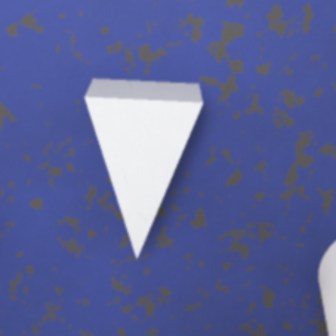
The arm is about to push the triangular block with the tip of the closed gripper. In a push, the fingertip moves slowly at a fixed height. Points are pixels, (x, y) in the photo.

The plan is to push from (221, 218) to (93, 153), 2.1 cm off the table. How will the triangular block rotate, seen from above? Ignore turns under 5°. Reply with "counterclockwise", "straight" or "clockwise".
clockwise
